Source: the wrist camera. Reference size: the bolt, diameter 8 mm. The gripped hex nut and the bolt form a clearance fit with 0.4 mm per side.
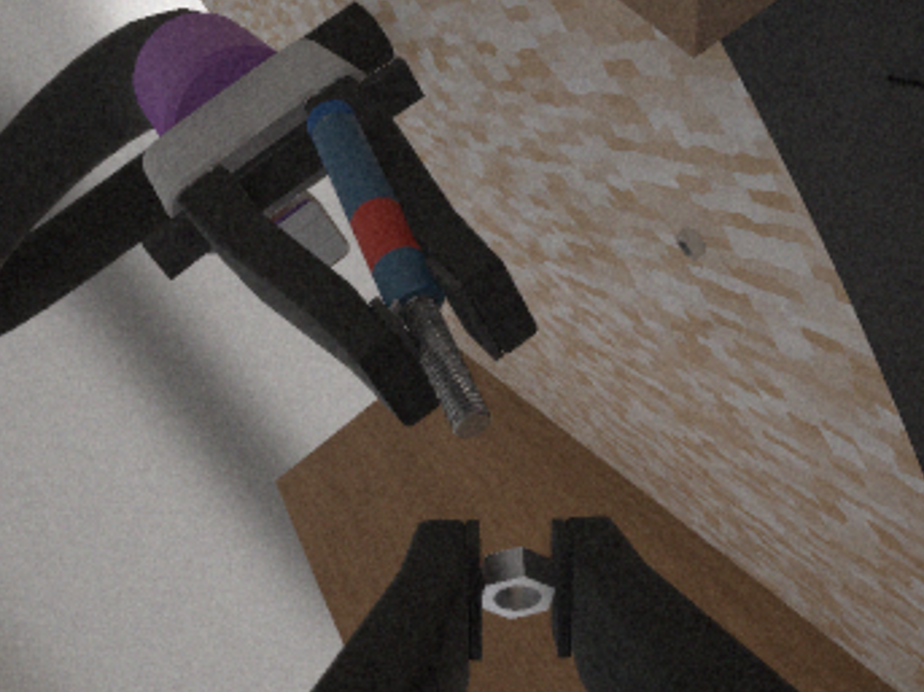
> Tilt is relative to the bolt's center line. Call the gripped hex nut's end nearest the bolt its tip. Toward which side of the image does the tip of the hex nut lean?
Right
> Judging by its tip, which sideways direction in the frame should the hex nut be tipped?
Left
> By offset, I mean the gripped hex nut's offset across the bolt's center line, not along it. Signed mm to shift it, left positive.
-4.0 mm
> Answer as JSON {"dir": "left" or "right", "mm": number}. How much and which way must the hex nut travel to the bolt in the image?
{"dir": "right", "mm": 4.0}
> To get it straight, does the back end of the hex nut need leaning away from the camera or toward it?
Away from the camera
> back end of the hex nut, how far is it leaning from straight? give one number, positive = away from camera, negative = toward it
-13°
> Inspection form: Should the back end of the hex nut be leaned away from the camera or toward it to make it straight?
The back end should be leaned 13° away from the camera.
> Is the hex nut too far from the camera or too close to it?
Too far from the camera, by 11.3 mm.
